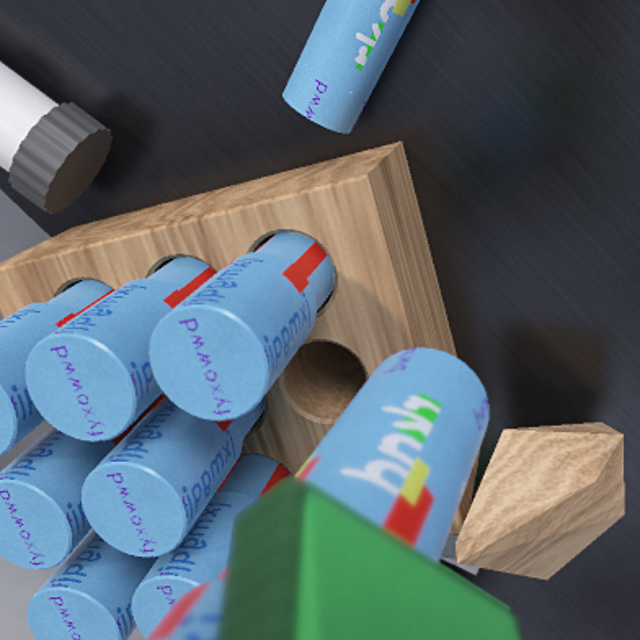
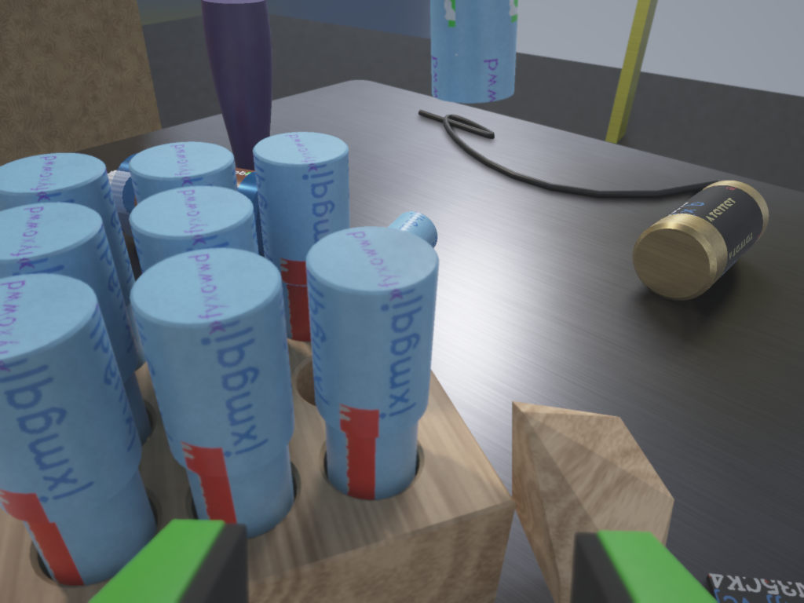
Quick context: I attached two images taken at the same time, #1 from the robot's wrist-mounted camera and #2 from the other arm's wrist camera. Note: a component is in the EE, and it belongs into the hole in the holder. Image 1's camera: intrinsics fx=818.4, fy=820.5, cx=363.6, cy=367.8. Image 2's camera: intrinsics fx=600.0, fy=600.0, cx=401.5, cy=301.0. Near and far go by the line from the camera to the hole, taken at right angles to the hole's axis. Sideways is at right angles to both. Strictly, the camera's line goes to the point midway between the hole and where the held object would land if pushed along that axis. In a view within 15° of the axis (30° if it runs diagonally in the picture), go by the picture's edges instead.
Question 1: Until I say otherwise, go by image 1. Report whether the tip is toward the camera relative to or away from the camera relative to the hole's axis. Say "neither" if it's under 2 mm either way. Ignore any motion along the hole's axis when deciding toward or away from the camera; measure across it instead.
toward
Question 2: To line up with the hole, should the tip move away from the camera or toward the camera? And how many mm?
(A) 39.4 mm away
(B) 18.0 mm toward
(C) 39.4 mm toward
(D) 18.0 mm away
A
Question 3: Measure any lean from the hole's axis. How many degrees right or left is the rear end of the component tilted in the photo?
5° left.
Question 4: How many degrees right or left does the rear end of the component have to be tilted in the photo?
5° right.
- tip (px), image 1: (426, 407)
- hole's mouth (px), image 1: (323, 382)
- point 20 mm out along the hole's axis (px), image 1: (300, 420)
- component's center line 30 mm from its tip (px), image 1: (371, 508)
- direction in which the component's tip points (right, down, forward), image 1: [0.29, -0.36, 0.89]
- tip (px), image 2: (472, 92)
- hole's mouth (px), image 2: (337, 377)
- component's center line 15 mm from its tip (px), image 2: (473, 23)
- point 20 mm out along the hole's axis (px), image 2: (335, 312)
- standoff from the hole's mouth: 62.6 mm
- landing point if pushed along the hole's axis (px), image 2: (451, 309)
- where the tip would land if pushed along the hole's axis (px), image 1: (467, 278)
